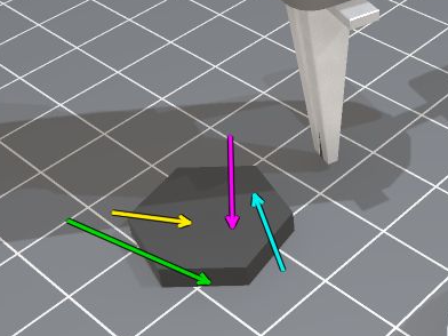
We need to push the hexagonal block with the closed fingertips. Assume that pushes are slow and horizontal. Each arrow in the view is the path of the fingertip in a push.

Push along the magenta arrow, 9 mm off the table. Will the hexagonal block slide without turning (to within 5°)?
No.

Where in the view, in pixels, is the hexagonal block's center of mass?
(211, 223)

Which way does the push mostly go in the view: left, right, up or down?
down

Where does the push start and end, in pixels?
From (230, 136) to (232, 226)
